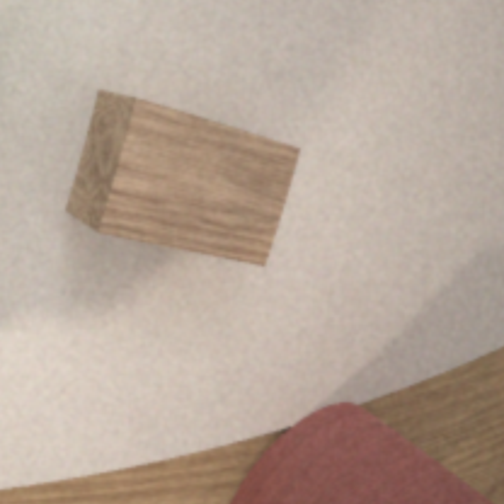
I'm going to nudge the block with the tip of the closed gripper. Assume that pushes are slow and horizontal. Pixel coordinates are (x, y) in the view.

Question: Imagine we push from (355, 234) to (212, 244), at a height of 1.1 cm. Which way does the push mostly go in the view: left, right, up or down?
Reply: left

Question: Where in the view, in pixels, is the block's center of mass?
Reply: (187, 180)

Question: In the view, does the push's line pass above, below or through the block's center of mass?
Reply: Below it

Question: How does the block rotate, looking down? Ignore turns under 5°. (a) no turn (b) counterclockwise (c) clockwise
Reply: c
